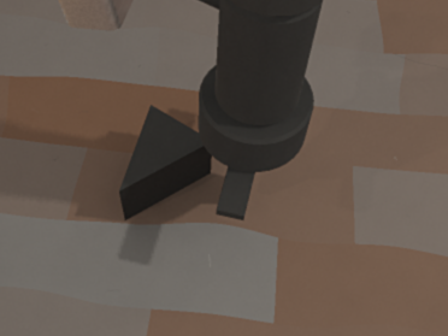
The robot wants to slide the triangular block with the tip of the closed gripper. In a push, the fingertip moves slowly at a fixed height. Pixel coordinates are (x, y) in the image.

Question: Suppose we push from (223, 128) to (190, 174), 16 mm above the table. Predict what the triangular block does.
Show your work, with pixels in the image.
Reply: In the image, it goes mostly down.
The center of mass is at (162, 161).
The push's line passes right of the center of mass.
Pushing down, right of the center of mass, turns it clockwise.
Answer: It slides, and turns clockwise by about 45° (seen from above).
